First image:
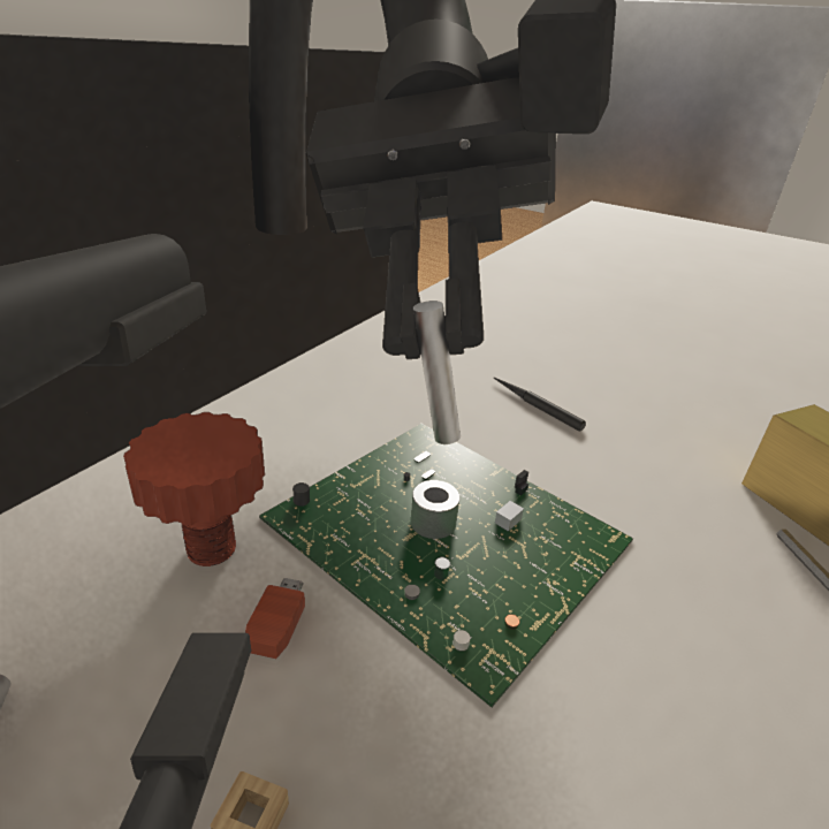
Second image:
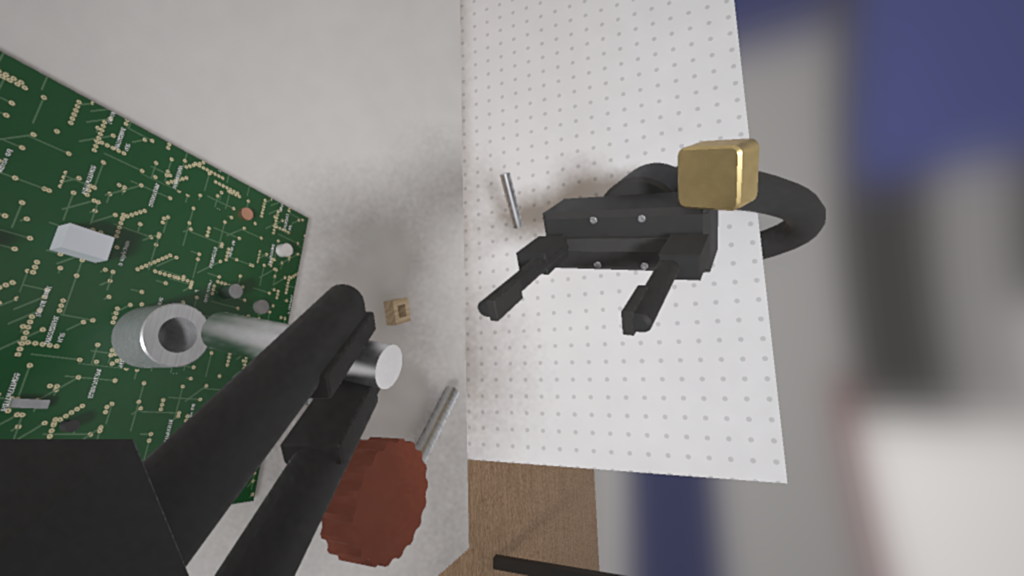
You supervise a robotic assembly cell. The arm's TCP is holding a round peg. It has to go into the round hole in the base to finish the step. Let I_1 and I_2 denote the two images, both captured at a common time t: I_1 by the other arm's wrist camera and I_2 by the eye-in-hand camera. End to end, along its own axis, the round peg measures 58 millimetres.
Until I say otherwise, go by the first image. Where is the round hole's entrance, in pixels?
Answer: (436, 495)
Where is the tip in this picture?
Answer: (447, 437)
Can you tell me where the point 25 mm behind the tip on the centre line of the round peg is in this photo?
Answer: (439, 384)
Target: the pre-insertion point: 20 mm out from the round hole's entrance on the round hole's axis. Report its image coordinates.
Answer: (440, 458)
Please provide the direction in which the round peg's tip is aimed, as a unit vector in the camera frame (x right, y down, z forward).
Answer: [0.15, 0.85, 0.51]
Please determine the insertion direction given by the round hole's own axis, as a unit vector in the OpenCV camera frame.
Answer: [-0.07, 0.84, 0.53]
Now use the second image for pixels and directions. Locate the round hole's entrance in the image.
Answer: (178, 334)
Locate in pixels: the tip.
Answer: (220, 330)
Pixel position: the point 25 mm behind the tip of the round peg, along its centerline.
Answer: (287, 344)
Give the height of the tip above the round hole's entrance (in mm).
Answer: 27.8 mm
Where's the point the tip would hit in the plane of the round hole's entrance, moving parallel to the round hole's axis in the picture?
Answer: (161, 334)
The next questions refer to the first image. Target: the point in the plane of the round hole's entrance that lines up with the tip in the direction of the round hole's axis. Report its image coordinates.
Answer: (441, 489)
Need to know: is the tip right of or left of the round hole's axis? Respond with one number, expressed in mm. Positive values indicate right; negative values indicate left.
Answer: +2.0
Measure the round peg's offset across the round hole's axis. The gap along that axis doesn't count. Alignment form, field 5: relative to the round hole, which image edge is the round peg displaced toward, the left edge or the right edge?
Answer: Right edge
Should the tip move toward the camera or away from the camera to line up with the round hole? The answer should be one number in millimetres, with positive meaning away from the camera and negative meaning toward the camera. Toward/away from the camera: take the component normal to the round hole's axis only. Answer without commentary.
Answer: -4.4
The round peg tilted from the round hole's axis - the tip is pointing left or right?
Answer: Right
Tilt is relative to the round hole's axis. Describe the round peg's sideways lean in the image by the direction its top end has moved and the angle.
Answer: Left, 13°
